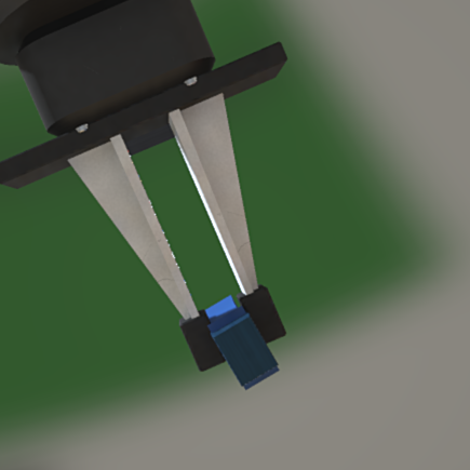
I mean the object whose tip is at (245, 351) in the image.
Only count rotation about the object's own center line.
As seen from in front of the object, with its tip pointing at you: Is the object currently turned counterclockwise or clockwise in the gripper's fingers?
Counterclockwise
